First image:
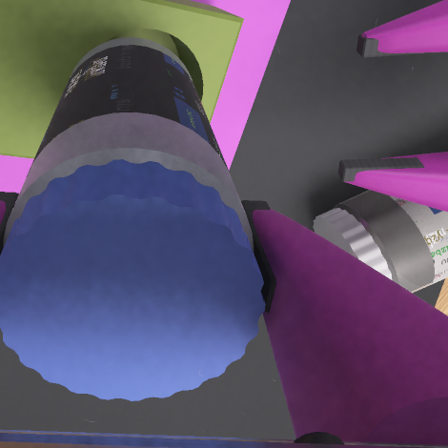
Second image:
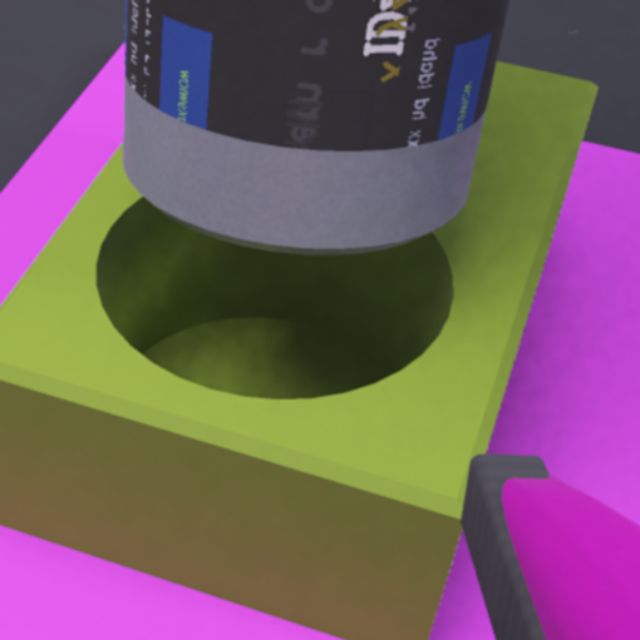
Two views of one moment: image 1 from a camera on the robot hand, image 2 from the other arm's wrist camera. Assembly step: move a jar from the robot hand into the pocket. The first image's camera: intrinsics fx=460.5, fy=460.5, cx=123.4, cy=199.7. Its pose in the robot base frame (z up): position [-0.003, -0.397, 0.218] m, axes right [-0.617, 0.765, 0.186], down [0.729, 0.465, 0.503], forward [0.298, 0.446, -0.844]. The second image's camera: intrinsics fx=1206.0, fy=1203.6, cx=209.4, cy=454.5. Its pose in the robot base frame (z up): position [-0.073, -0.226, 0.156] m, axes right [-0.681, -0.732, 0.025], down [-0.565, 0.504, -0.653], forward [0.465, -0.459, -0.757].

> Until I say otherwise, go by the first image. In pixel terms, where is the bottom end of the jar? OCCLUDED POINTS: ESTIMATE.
(130,103)
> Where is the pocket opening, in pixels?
(141,96)
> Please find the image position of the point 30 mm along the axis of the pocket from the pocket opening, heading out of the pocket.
(160,122)
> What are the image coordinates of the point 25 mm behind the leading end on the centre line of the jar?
(129,126)
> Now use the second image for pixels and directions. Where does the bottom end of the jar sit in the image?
(294,179)
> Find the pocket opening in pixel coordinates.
(274,270)
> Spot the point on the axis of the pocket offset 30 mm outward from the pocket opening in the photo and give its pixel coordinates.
(289,89)
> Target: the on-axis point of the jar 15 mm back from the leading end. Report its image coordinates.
(305,76)
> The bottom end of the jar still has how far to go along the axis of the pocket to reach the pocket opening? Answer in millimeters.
11.3 mm
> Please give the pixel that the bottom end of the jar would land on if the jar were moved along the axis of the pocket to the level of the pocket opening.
(288,241)
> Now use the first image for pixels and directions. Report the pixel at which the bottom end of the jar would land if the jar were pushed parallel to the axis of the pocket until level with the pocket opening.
(124,93)
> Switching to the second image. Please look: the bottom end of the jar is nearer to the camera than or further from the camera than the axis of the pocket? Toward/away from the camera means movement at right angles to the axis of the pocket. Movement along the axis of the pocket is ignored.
further
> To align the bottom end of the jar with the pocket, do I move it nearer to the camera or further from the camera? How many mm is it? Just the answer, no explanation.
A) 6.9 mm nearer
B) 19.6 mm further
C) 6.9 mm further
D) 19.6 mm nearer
A
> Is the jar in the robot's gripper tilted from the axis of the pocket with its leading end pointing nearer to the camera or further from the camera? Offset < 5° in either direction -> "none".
nearer
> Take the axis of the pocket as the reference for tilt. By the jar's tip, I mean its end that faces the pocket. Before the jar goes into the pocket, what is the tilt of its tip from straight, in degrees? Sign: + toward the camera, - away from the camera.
+12°
